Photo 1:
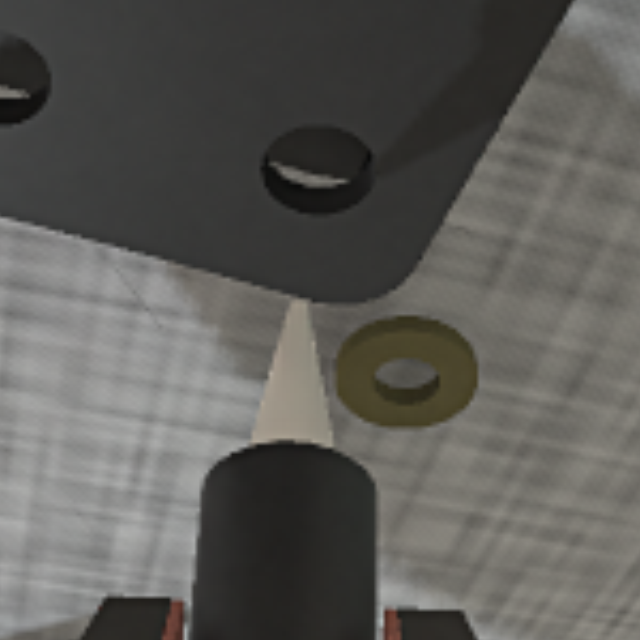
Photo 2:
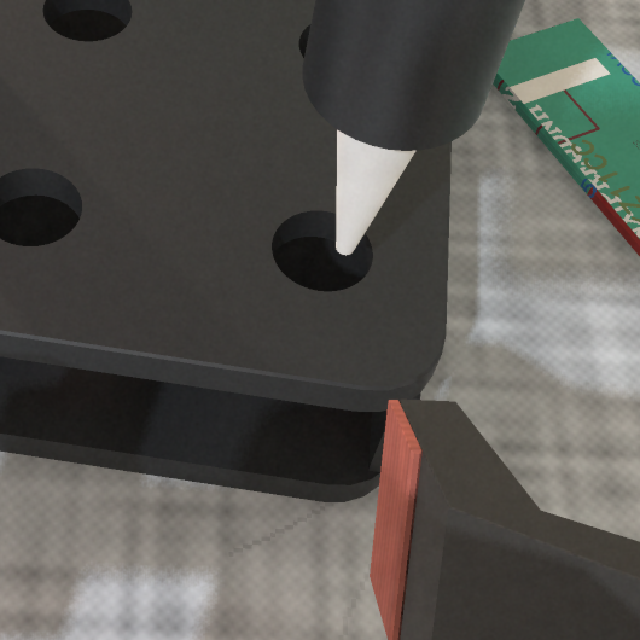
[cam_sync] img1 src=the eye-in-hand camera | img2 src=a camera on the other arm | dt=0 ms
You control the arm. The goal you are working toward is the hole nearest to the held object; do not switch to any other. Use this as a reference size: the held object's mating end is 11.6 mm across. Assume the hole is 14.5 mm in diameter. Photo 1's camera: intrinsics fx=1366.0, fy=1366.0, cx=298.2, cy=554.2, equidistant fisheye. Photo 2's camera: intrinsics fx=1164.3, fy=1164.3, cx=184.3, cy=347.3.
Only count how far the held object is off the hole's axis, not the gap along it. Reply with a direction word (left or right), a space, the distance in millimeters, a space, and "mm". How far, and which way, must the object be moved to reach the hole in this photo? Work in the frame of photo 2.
left 2.8 mm
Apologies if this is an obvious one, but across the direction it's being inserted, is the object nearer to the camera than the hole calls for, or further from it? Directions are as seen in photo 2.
nearer
